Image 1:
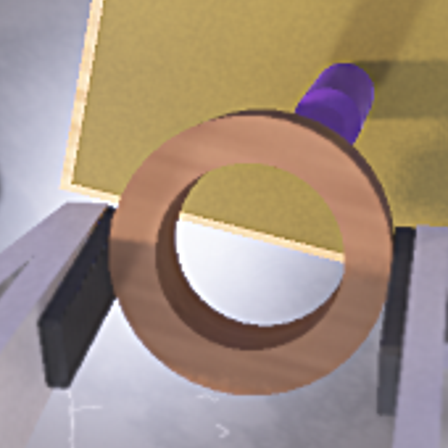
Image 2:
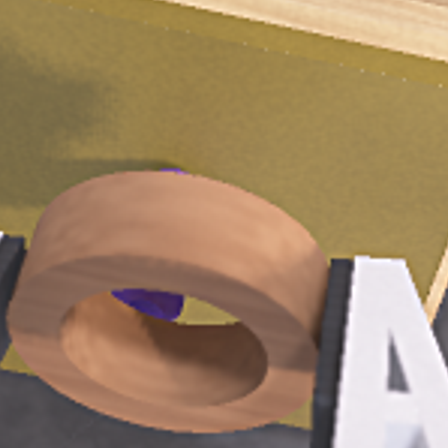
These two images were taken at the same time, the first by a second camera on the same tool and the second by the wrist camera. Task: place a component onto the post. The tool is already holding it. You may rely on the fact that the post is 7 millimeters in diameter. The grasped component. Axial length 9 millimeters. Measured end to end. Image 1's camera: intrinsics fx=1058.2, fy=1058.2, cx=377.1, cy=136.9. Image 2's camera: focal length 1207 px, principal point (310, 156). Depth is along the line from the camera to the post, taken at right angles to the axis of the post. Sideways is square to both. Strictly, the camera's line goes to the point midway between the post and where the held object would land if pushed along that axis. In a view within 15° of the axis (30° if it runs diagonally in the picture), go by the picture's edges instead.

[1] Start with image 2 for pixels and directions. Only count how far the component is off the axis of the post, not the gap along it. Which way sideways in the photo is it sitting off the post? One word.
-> right
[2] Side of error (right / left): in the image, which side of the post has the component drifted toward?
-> Right
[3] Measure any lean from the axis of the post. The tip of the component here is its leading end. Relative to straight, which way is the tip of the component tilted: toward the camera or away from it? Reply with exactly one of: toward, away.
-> toward
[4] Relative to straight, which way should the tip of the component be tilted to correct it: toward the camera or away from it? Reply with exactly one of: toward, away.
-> away
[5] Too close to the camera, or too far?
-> Too close.
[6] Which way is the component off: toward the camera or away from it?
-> Toward the camera, 12 mm.
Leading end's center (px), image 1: (263, 239)
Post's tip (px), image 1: (325, 125)
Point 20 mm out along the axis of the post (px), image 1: (293, 179)
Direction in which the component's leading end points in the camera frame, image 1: [0.04, -0.10, 0.99]
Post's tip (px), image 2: (143, 313)
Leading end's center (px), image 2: (183, 267)
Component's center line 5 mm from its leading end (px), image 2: (172, 315)
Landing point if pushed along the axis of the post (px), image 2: (191, 233)
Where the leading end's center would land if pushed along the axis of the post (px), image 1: (271, 225)
